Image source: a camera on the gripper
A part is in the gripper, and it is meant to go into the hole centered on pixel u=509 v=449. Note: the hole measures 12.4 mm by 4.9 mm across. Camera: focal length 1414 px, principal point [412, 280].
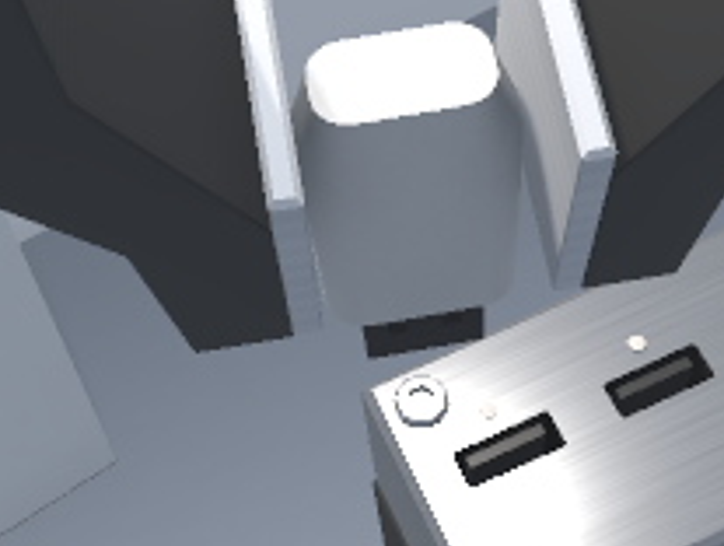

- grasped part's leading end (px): [422, 330]
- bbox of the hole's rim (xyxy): [450, 409, 567, 490]
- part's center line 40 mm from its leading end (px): [402, 90]
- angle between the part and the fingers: 6 deg
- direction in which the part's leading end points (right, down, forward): [0.04, 0.49, 0.87]
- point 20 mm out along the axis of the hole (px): [512, 373]
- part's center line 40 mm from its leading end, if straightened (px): [402, 90]
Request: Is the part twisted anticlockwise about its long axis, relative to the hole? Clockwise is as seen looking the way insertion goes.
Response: no
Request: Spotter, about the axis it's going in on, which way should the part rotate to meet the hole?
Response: Counterclockwise
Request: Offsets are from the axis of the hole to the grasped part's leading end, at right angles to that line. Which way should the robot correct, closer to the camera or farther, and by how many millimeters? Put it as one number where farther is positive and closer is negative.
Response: -3.6 mm
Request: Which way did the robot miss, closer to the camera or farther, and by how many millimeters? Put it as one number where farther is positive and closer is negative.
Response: +3.6 mm
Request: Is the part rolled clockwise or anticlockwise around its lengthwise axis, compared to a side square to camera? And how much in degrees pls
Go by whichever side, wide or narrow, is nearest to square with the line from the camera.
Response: anticlockwise, 6 deg
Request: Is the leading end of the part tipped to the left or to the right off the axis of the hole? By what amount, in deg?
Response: 0 deg
